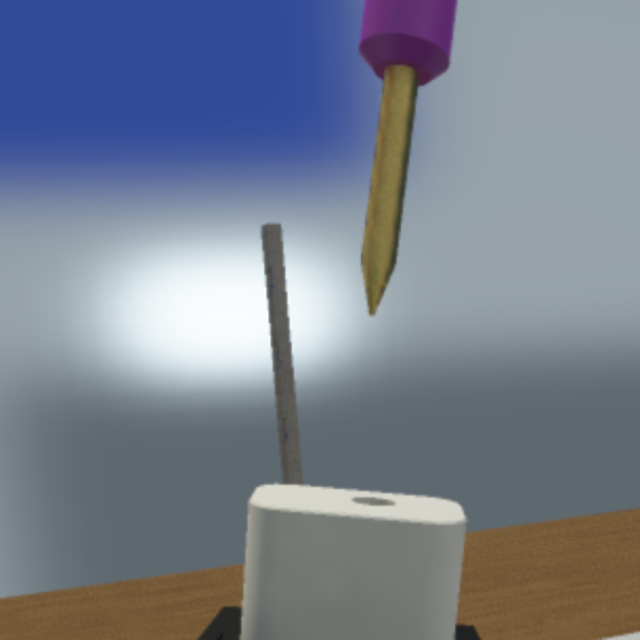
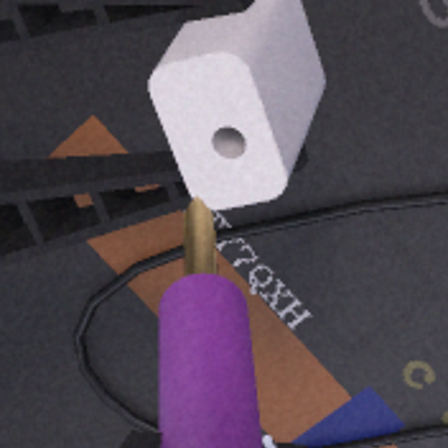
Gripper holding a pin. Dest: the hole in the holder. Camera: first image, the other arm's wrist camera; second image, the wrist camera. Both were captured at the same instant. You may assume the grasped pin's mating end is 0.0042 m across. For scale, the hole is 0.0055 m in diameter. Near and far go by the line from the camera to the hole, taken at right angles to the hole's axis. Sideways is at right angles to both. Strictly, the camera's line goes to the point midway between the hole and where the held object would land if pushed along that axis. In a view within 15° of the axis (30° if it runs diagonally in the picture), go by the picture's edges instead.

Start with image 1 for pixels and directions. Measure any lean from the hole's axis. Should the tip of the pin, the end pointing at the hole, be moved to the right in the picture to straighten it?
Yes

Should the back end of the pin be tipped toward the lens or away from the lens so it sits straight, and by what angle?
Toward the lens, 15°

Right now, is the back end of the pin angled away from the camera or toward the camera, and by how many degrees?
Away from the camera, 15 degrees

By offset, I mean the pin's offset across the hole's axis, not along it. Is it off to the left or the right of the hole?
left

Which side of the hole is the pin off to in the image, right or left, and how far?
Left, 2.1 mm

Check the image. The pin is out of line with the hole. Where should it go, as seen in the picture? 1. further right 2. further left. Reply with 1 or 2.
1

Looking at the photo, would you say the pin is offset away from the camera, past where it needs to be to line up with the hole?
Yes

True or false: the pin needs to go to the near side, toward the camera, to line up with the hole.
True

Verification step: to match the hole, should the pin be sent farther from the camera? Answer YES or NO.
NO
